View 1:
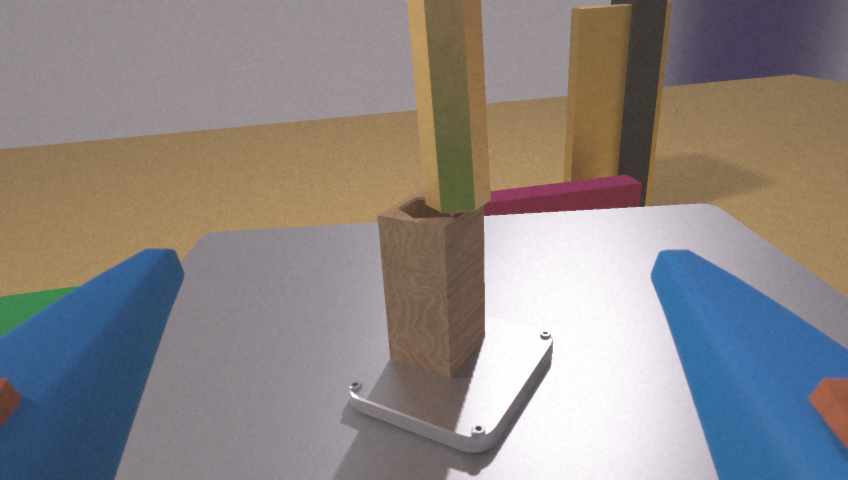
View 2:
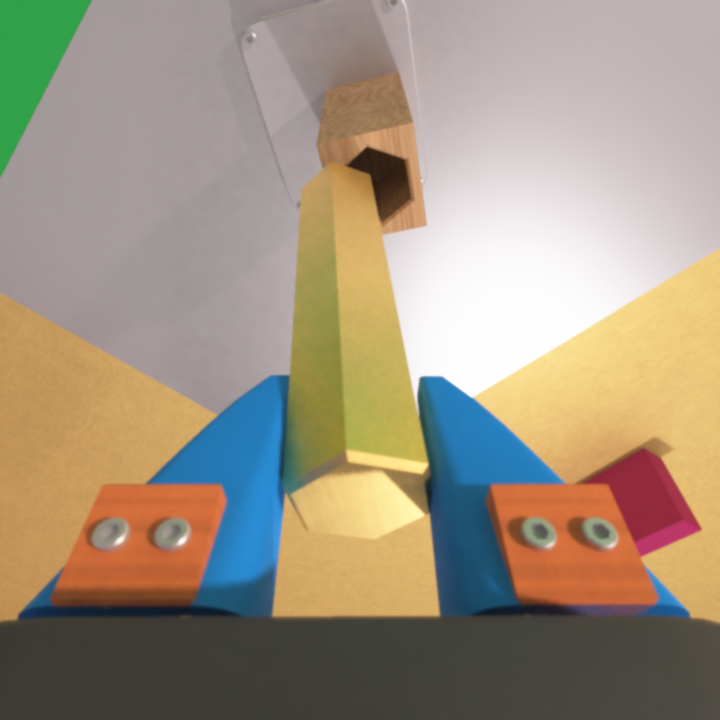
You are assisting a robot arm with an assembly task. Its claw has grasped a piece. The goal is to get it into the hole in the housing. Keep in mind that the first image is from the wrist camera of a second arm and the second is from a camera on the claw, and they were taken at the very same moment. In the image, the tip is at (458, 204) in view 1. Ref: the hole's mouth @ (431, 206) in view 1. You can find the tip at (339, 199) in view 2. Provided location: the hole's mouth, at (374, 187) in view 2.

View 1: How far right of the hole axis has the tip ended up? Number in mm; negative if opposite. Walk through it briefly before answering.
Tip at (458, 204), hole at (431, 206)
Gap along the axis ≈ 2.7 mm
Pushed straight in, it lands at (458, 210)
Its miss has a component of 26.3 px right
Scale that way ≈ 2.28 px/mm
Offset = 26.3 / 2.28 = 11.5 mm
Final answer: 11.5
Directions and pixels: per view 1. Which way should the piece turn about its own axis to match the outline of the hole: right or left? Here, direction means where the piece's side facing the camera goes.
right
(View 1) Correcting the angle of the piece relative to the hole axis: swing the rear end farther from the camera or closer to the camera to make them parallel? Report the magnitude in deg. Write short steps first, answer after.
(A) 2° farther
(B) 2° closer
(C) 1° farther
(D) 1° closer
If it were straight, the piece would be seen about 70° from end-on
It's seen about 72° from end-on
Its rear end leans 72 - 70 = 2° farther from the camera, so its tip points closer to the camera
Final answer: B
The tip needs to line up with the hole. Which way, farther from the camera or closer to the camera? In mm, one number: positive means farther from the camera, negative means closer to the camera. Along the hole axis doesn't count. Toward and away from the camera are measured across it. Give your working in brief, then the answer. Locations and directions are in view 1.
View 1: tip at (458, 204), hole at (431, 206)
View 2: tip at (339, 199), hole at (374, 187)
Let g be the gap along the axis, d the offset away from view 1's camera, and s the offset to the right in view 1
s ≈ 11.5 mm
In view 1 it looks 0.3 mm out along the axis: 0.94 g + 0.35 d - 0.01 s = 0.3
In view 2 it looks 2.8 mm out along the axis: 0.38 g + 0.74 d + 0.56 s = 2.8
Solving: g = 2.8 mm, d = -6.4 mm
Final answer: 6.4
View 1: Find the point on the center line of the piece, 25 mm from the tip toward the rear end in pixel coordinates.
(454, 147)
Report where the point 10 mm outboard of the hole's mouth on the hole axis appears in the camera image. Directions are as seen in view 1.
(430, 185)
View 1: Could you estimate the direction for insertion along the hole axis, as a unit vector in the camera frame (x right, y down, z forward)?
[0.05, 0.91, 0.40]
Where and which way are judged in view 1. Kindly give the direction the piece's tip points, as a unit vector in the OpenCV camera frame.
[0.09, 0.93, 0.36]
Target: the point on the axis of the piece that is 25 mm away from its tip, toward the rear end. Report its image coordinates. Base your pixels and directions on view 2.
(341, 232)
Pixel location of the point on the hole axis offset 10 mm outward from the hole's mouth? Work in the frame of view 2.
(375, 199)
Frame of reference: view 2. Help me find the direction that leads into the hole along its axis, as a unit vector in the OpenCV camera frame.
[-0.01, -0.67, 0.74]
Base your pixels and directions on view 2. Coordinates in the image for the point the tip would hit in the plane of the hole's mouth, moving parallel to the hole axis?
(339, 196)
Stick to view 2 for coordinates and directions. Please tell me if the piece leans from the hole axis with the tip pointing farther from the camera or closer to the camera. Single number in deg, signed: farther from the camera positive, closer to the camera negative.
0
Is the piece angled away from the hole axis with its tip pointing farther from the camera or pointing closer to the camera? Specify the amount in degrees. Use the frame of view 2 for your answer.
0°
